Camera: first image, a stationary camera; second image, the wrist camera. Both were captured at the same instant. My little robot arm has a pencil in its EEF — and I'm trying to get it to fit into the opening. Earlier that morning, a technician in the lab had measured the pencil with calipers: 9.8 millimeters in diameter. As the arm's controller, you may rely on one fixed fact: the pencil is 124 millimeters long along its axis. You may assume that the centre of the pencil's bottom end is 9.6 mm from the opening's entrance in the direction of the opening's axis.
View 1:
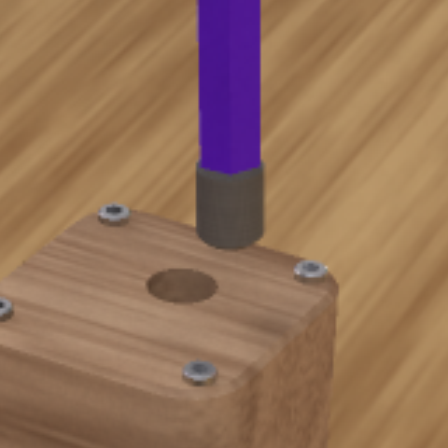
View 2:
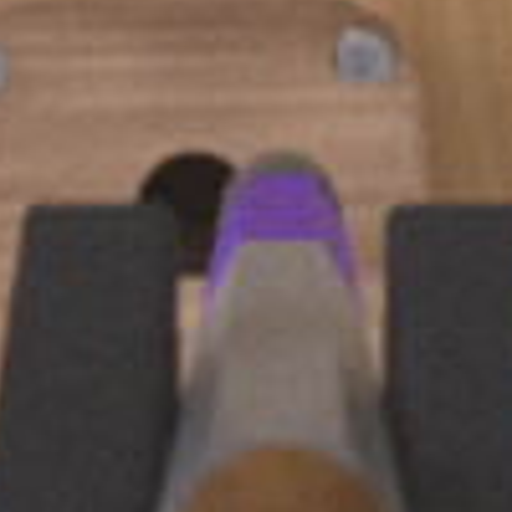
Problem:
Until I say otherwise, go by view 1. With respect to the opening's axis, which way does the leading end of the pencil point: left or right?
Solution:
Right
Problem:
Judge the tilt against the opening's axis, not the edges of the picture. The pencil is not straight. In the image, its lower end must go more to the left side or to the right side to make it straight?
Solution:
left
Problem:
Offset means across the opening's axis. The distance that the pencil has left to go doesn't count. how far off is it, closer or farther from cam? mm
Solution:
closer, 2.4 mm
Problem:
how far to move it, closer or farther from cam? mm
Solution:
farther, 2.4 mm
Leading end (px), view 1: (230, 237)
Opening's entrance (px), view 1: (182, 285)
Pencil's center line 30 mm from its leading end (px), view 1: (229, 42)
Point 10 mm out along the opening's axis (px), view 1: (184, 225)
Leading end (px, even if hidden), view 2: (281, 212)
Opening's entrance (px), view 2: (194, 214)
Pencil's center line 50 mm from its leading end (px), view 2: (281, 320)
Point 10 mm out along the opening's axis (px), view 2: (194, 228)
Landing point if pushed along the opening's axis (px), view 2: (276, 199)
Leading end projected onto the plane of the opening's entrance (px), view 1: (227, 295)
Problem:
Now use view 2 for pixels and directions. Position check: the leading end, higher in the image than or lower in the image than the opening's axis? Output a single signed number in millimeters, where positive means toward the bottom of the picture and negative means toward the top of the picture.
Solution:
-1.2
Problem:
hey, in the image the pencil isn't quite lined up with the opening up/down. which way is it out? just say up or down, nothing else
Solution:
up
